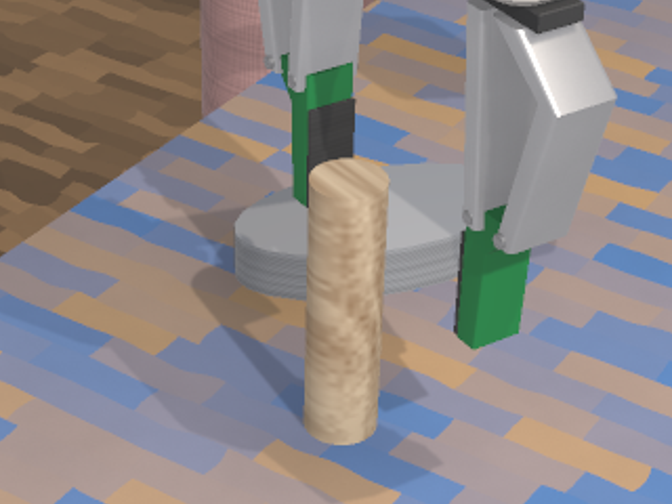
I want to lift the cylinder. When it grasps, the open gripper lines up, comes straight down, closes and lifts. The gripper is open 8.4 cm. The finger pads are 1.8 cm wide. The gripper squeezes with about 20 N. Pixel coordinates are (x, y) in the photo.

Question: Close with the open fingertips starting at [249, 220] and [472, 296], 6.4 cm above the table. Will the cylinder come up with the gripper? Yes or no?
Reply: Yes
